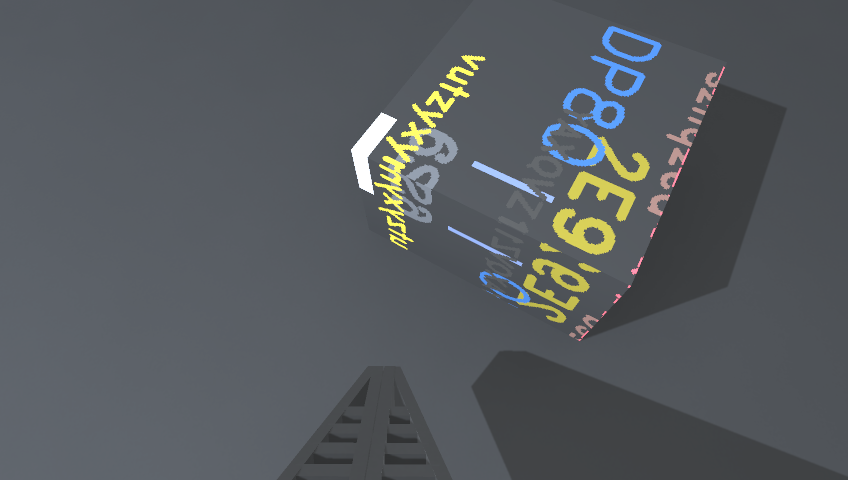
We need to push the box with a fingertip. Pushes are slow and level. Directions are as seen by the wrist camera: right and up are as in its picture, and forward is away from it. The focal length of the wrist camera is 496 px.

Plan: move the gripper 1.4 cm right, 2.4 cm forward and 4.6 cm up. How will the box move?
It slides, and turns clockwise by about 10° (seen from above).

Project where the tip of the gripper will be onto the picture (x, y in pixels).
[446, 187]

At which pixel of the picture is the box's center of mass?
[533, 152]

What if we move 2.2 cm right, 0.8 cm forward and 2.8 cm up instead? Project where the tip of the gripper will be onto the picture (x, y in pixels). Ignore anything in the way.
[479, 256]

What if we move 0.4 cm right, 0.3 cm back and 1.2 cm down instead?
[400, 445]
